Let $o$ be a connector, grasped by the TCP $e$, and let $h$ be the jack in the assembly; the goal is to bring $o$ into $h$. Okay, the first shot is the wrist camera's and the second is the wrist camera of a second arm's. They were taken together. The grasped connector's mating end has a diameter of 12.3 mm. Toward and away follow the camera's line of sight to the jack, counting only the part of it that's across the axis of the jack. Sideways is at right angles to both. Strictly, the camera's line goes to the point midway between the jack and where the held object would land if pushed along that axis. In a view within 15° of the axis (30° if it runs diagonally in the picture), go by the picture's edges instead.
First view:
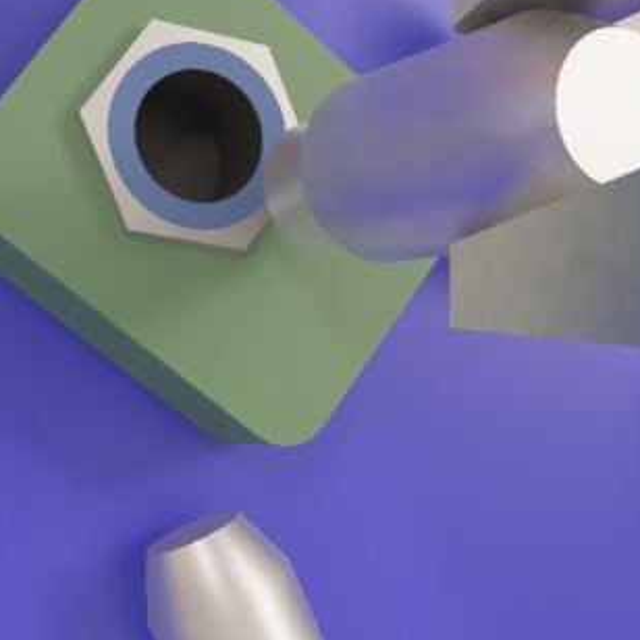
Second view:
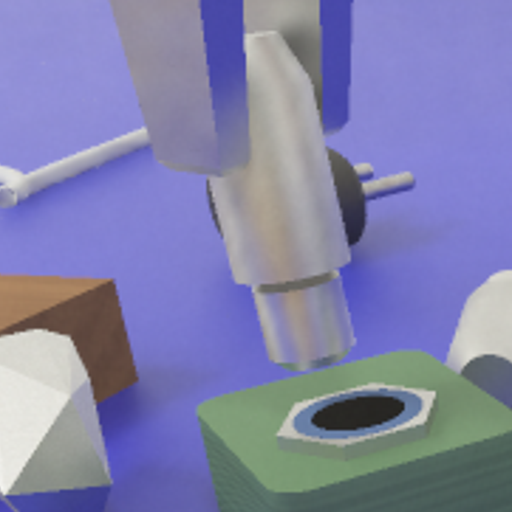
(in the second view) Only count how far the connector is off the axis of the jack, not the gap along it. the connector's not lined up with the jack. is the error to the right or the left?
to the left
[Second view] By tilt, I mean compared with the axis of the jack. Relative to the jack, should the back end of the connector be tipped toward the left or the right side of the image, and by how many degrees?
Toward the right side, 2 degrees
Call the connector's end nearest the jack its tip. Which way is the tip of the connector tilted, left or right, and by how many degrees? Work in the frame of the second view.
Right, 2 degrees
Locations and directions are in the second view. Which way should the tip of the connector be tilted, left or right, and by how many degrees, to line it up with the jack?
Left, 2 degrees
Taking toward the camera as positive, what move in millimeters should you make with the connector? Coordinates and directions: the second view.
10.1 mm
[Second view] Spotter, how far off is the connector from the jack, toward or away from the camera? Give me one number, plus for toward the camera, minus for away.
-10.1 mm
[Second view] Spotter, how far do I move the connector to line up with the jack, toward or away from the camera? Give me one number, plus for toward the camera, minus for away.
+10.1 mm
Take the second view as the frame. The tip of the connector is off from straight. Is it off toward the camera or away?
toward
